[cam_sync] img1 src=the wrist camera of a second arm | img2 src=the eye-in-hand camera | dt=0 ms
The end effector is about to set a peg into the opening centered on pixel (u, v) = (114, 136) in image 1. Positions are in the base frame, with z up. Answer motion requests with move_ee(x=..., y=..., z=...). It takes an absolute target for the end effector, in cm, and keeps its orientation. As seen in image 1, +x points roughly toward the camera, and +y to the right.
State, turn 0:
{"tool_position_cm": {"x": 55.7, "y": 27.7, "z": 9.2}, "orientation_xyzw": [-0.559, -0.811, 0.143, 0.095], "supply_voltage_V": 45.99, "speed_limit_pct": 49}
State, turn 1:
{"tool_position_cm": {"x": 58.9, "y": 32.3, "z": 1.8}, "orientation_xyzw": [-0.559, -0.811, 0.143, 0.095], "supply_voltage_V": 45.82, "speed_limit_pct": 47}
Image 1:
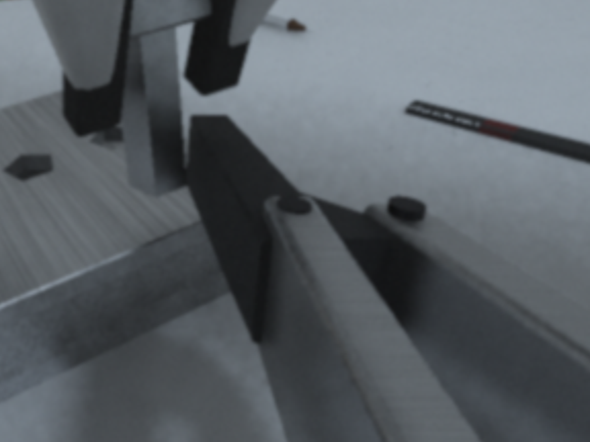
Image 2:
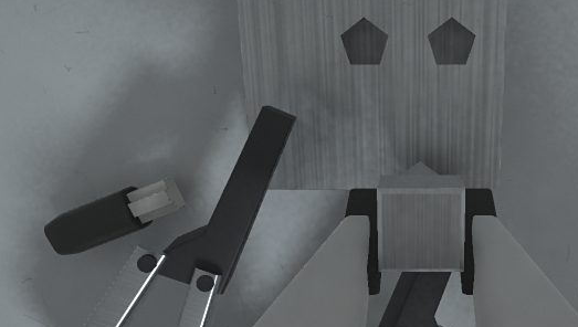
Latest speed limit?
47%
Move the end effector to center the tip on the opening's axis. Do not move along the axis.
move_ee(x=54.8, y=31.7, z=1.8)
